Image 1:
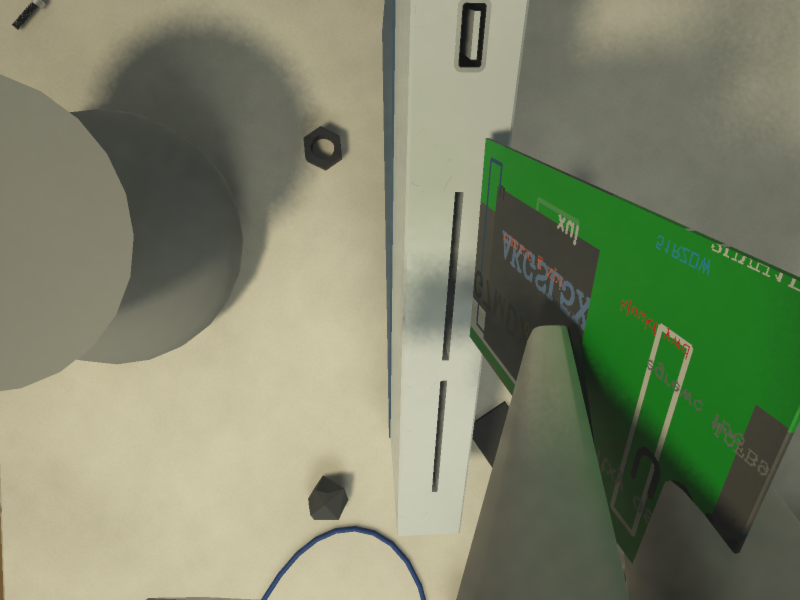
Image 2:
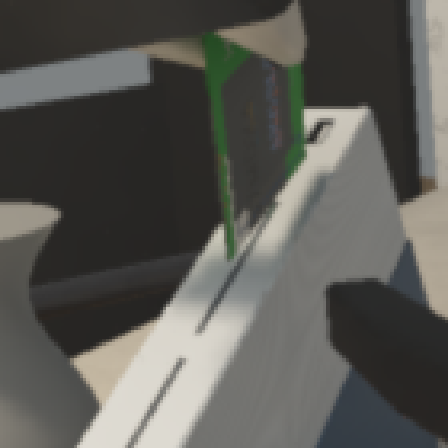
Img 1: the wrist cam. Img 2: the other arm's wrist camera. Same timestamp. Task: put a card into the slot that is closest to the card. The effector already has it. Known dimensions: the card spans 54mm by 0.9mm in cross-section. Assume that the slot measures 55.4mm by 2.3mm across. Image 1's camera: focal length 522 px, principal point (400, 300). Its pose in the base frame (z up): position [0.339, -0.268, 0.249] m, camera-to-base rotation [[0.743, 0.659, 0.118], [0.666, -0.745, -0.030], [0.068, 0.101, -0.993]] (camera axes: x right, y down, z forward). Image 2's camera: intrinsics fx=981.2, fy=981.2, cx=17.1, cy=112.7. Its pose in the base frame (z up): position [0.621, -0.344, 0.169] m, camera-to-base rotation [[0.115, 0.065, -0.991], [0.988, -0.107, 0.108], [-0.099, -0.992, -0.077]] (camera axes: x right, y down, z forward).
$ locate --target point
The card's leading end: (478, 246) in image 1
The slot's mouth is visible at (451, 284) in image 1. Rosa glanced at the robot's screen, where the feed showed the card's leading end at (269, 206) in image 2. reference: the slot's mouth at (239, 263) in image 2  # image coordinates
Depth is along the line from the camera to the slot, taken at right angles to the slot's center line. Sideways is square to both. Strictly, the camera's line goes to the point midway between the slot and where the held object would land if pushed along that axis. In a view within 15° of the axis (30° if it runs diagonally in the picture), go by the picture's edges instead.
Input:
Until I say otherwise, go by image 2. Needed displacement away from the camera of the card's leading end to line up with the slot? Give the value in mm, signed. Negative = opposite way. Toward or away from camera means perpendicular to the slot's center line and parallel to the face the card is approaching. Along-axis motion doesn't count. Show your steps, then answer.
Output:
Image 2: tip at (269, 206), slot at (239, 263)
Image 1: tip at (478, 246), slot at (451, 284)
Let g be the gap along the axis, d the offset away from image 2's camera, and s the offset to the right in image 2
s ≈ 12.8 mm
In image 2 it looks 12.1 mm out along the axis: 0.8 g + 0.6 d - 0.02 s = 12.1
In image 1 it looks -7.6 mm out along the axis: 0.53 g - 0.81 d - 0.24 s = -7.6
Solving: g = 7.5 mm, d = 10.5 mm
Final answer: -10.5
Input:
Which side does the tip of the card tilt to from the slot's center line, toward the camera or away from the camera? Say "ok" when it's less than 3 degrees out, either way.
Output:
ok
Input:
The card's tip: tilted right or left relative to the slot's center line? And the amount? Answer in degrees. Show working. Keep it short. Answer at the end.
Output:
Tip at (269, 206)
30 mm back along its center line: (261, 112)
If it were straight, that would be at (238, 116)
The difference has a component of 23.2 px right
At about 3.88 px/mm, that's 23.2 / 3.88 = 6.0 mm
Its back end leans asin(6.0 / 30) = 12° that way, so its tip points left
Final answer: left, 12 degrees
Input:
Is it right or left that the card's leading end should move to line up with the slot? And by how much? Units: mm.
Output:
left, 12.8 mm
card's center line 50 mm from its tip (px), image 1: (585, 347)
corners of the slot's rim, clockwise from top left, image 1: (454, 192), (463, 192), (449, 360), (441, 360)
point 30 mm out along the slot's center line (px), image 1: (470, 349)
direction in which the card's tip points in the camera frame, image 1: [-0.25, -0.44, 0.86]
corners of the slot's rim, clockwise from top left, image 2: (273, 202), (280, 202), (201, 334), (193, 333)
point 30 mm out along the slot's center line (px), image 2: (206, 175)
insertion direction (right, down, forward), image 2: [0.38, 0.83, 0.40]
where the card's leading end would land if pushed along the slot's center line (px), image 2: (276, 227)
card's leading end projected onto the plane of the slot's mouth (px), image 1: (472, 233)
